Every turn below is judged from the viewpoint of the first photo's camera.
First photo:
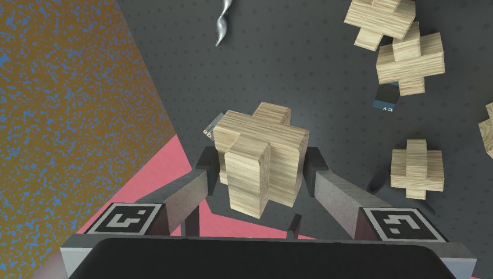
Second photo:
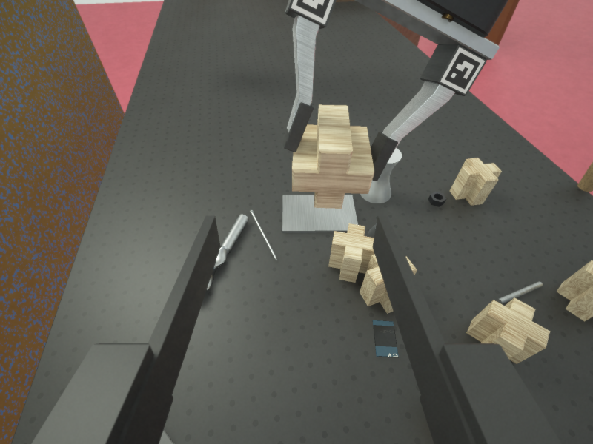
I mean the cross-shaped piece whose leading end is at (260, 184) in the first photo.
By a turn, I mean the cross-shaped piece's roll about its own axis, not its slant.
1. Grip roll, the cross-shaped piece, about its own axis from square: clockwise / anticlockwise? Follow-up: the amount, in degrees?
22.0° clockwise

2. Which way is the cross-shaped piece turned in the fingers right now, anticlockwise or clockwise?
Clockwise
